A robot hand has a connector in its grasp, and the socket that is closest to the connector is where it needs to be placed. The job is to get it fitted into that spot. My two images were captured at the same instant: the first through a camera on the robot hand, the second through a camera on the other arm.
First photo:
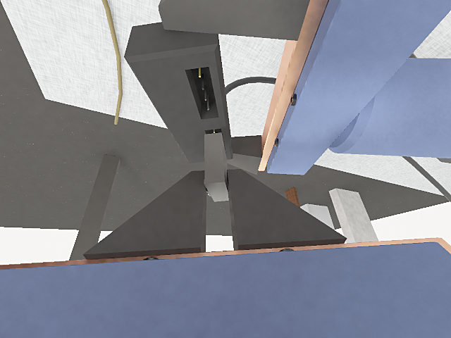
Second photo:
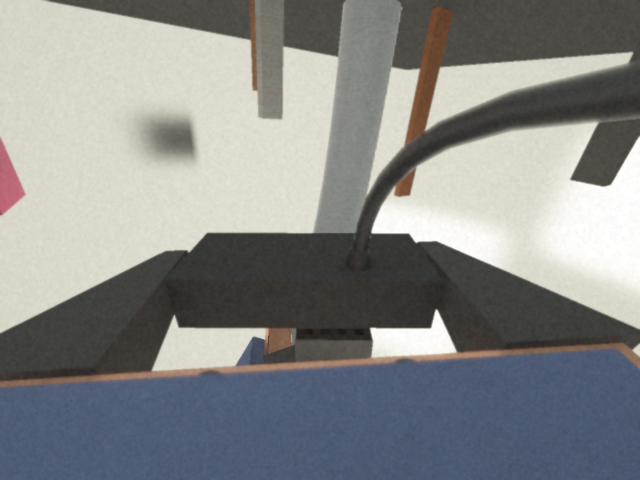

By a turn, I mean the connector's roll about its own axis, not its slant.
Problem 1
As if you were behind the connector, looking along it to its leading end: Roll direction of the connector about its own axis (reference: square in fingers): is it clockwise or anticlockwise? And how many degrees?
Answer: anticlockwise, 7°
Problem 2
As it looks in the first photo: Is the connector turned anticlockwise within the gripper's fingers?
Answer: yes
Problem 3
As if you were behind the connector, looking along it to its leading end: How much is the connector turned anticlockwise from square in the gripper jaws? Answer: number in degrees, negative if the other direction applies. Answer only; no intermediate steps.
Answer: +7
